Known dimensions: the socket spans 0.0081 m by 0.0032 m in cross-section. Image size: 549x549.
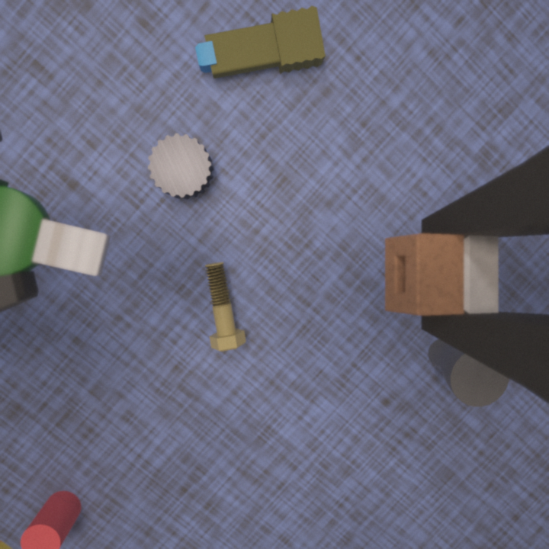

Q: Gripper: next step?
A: Swing the grasped component's back end 13° down in the image and 16° towards the camera, pivoting on its tip. Shift the grasped component 3 mm down in the image and 2 mm towards the camera. Then push it straight in.
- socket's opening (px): (399, 274)
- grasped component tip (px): (103, 255)
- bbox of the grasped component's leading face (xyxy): [96, 234, 110, 276]
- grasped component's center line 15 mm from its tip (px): (20, 236)
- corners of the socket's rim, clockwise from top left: (395, 256), (404, 256), (404, 292), (395, 292)
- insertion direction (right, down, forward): [0.94, 0.00, 0.34]
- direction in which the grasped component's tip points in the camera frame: [0.97, 0.23, 0.08]
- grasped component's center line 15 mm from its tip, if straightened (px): (9, 254)
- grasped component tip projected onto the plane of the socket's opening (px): (395, 259)
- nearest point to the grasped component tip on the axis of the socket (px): (103, 274)
